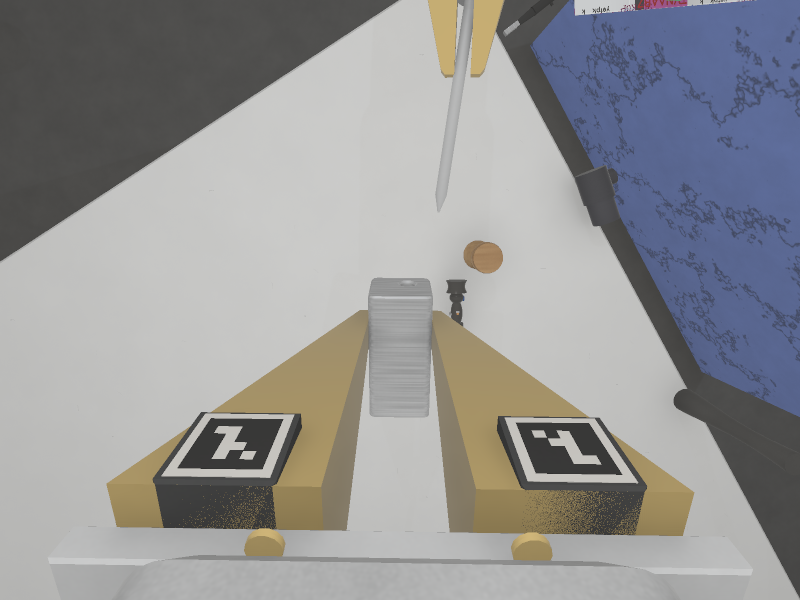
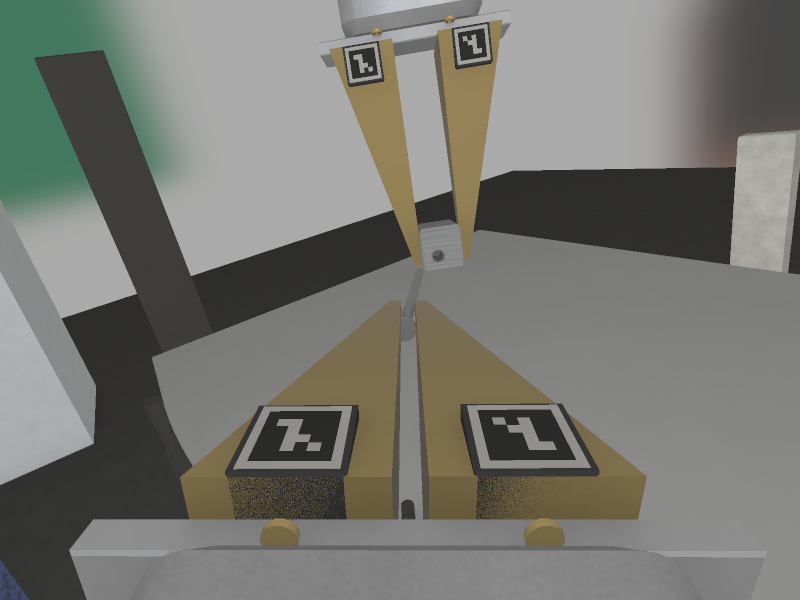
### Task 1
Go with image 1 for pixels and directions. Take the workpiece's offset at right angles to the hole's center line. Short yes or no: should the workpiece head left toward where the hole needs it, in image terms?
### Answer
Yes
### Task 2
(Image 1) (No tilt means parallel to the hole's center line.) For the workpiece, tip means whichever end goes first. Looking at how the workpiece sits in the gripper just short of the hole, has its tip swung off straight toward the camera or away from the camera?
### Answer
Its tip has swung 8° toward the camera.
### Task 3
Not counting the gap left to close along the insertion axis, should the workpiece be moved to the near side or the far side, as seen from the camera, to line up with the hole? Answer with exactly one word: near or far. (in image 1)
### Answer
near
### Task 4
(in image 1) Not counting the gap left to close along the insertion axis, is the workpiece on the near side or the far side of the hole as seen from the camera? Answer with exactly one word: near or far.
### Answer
far
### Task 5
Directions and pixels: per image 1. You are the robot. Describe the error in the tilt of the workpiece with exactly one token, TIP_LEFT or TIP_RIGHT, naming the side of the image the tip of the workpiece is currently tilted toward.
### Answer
TIP_LEFT
